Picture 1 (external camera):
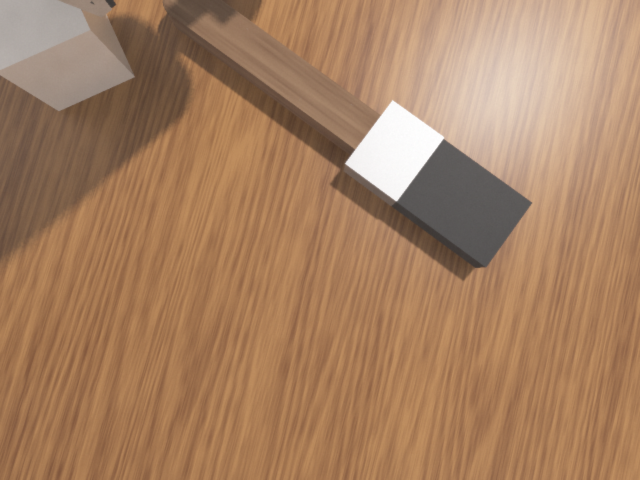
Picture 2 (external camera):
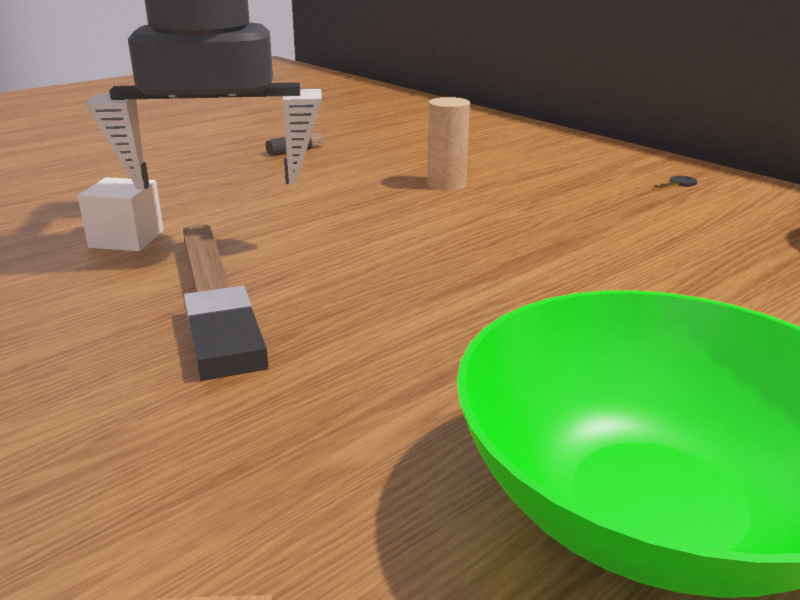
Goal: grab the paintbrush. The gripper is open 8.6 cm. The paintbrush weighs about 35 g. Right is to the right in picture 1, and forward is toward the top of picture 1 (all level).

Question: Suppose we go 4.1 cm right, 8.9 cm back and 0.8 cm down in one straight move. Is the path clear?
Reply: Yes.
